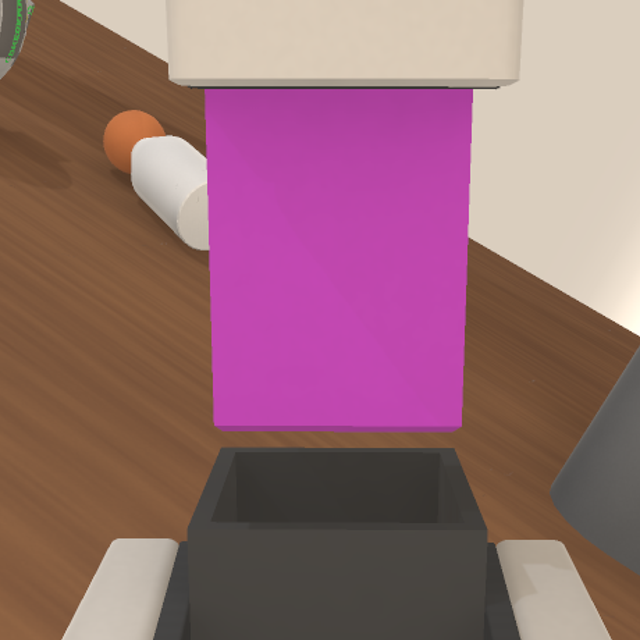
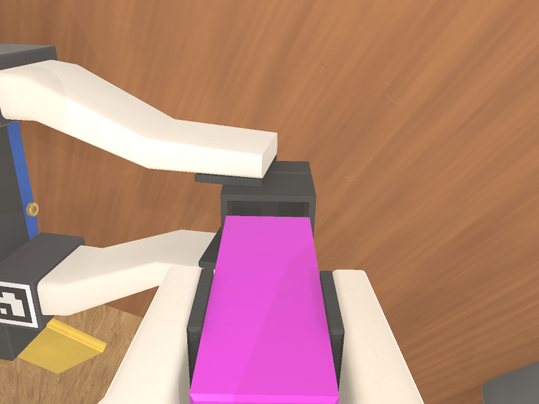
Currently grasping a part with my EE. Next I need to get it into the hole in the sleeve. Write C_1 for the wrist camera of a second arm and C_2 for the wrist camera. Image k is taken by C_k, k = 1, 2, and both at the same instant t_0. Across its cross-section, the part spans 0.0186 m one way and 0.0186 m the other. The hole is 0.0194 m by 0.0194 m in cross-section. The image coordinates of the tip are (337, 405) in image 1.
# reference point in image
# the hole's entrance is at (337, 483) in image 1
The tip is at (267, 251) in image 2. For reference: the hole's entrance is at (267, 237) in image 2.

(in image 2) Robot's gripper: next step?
It's lined up and straight, so guide it straight in.
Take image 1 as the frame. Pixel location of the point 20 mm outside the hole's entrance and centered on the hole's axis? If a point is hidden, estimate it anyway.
(338, 247)
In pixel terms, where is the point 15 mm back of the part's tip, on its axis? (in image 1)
(338, 223)
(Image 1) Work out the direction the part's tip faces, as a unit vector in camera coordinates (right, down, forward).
[0.00, 0.97, 0.24]
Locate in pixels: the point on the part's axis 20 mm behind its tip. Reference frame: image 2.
(266, 302)
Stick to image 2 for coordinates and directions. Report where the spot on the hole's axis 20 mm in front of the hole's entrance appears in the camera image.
(266, 283)
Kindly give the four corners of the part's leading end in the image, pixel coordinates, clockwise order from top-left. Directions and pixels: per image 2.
(229, 217), (306, 218), (303, 284), (230, 283)
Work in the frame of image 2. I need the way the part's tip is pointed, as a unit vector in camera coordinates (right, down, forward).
[0.01, -0.40, 0.92]
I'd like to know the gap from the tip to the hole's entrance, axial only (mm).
6.9
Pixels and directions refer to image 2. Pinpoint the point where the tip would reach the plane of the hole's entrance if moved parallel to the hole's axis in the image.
(267, 237)
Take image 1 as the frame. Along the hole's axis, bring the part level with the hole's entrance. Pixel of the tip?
(337, 483)
